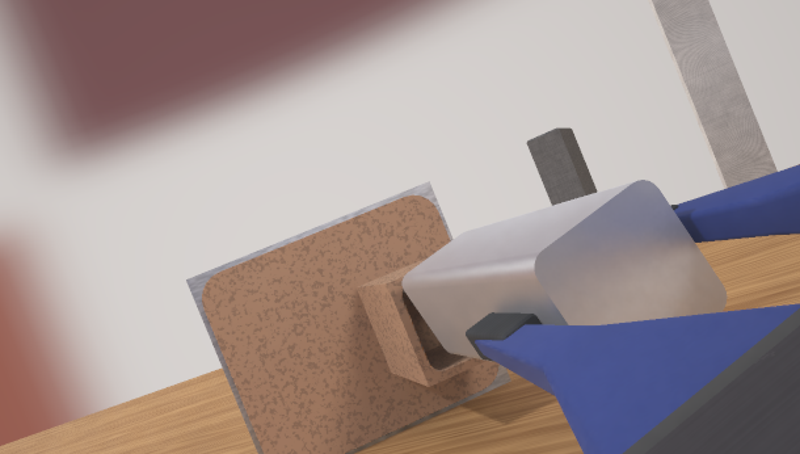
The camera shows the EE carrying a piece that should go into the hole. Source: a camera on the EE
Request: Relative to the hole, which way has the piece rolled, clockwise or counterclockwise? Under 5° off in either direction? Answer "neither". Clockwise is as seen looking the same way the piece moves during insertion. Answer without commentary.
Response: counterclockwise

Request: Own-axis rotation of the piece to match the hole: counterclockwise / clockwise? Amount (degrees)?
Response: 13° clockwise

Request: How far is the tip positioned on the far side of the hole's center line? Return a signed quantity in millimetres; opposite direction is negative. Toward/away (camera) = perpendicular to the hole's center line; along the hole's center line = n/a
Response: -2.4

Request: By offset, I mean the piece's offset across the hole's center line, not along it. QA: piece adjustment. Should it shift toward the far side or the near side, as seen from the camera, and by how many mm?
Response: Far side, 2.4 mm

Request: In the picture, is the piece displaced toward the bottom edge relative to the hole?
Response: No

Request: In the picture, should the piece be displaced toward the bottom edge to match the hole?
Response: Yes
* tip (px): [461, 292]
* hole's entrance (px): [457, 313]
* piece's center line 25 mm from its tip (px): [495, 290]
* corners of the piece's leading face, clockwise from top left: [397, 280], [471, 226], [524, 303], [451, 358]
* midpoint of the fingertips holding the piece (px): [552, 286]
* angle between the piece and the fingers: 0°
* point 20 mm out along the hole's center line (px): [481, 314]
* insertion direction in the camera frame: [-0.14, 0.04, 0.99]
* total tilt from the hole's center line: 0°
